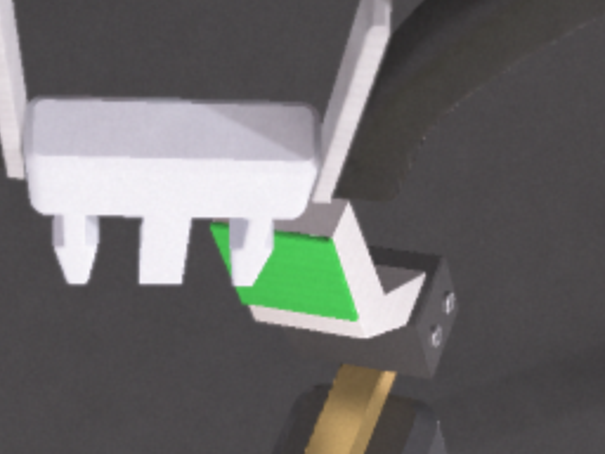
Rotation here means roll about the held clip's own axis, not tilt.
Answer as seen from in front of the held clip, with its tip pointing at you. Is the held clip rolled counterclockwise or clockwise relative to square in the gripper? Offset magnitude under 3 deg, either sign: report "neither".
clockwise
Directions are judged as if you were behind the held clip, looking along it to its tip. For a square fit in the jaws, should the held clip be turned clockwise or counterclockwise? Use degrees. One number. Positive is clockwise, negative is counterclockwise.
4
